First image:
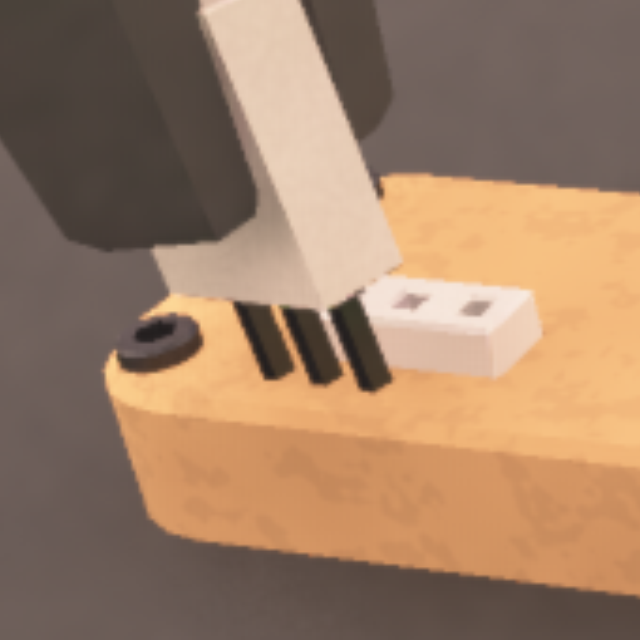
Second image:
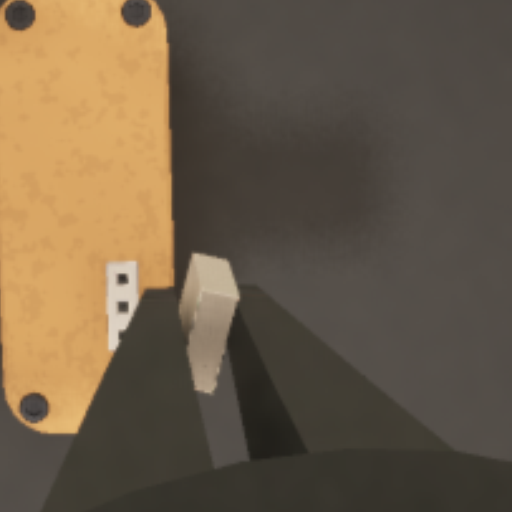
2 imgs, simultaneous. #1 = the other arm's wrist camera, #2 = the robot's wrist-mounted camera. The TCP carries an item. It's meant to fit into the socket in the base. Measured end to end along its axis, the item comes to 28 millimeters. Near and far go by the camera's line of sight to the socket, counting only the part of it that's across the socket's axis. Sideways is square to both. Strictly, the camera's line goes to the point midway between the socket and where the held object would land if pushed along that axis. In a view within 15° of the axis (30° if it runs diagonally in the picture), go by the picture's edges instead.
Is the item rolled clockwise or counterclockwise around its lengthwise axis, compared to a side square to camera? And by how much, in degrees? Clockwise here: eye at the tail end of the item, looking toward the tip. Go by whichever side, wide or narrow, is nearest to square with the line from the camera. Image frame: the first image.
Counterclockwise, 30 deg

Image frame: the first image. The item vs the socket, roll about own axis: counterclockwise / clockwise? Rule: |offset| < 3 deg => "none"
Clockwise

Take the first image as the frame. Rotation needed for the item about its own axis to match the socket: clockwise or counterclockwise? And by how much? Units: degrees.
Counterclockwise, 15 deg

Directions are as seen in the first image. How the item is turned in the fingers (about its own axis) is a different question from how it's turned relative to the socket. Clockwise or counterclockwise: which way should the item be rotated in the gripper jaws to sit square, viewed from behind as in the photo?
Counterclockwise

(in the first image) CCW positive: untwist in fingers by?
+15°

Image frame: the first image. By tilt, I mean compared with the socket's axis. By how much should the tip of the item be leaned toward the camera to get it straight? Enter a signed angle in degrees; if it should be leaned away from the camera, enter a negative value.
-9°

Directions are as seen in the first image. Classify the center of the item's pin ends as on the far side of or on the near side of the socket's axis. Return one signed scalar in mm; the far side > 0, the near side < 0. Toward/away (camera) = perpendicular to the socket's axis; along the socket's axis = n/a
-11.7

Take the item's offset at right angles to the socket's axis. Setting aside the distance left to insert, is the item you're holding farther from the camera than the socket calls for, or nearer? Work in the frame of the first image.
Nearer
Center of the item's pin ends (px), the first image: [328, 380]
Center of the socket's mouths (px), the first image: [410, 298]
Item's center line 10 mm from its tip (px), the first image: [272, 245]
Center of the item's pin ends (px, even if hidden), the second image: [195, 288]
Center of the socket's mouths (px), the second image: [123, 307]
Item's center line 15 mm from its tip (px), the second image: [201, 315]
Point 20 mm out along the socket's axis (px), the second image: [128, 325]
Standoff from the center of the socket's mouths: 2.1 mm
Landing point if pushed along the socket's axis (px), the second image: [194, 286]
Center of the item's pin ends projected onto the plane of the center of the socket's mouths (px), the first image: [335, 407]
